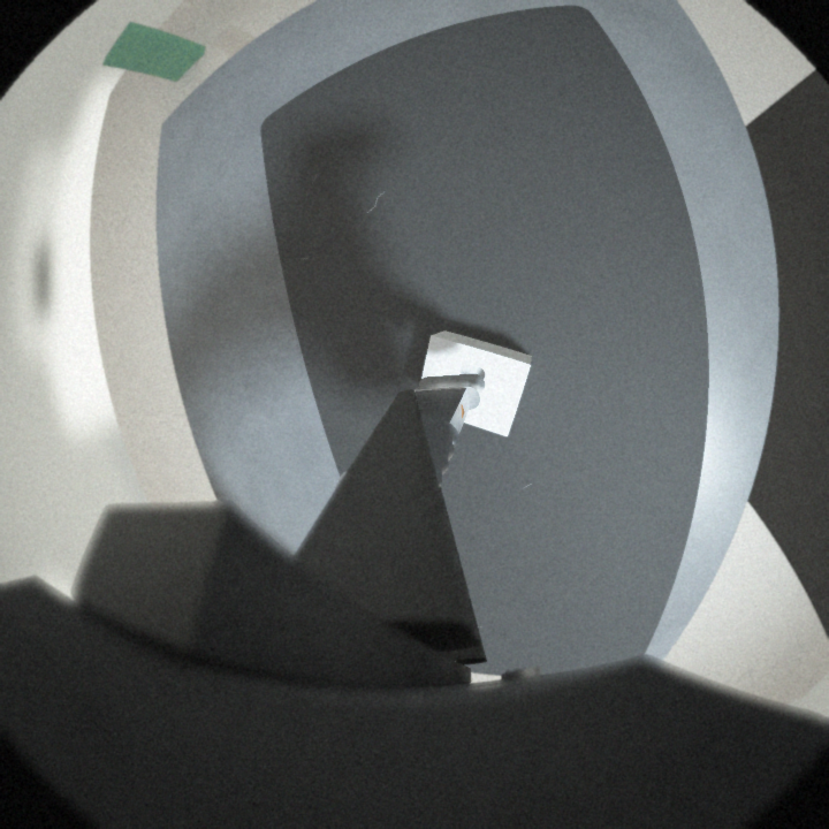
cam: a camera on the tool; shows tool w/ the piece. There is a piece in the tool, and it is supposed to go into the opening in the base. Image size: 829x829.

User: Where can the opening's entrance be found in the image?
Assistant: (472, 373)

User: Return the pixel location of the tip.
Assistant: (454, 381)

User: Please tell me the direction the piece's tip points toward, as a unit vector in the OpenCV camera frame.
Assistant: [0.29, -0.40, 0.87]

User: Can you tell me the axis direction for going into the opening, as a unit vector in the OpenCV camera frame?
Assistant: [0.34, -0.33, 0.88]

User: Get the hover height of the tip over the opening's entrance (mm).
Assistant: 22.9

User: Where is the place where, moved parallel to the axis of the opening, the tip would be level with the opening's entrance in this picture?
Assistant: (465, 370)

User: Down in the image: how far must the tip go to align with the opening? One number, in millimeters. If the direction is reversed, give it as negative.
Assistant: 1.2

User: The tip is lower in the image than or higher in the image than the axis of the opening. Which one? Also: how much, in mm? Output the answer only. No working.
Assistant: 1.2 mm higher

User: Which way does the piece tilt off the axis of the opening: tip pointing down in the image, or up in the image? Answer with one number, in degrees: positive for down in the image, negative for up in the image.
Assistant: -4

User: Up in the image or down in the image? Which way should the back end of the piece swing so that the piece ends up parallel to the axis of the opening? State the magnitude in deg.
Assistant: 4 degrees up

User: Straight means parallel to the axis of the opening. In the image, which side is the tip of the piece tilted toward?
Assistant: Left

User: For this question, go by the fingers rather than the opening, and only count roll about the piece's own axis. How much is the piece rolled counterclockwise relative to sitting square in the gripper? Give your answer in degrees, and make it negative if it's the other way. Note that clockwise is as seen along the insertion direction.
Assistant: 3

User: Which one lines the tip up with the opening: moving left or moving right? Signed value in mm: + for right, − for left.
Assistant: 3.7

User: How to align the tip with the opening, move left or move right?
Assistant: Right

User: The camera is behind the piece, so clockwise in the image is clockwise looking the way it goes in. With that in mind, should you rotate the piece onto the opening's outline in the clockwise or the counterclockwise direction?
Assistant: Rotate it in the clockwise direction.

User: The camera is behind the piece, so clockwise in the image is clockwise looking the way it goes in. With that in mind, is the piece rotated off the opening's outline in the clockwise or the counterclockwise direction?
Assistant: It's rotated off in the counterclockwise direction.

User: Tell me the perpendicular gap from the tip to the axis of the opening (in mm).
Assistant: 3.9
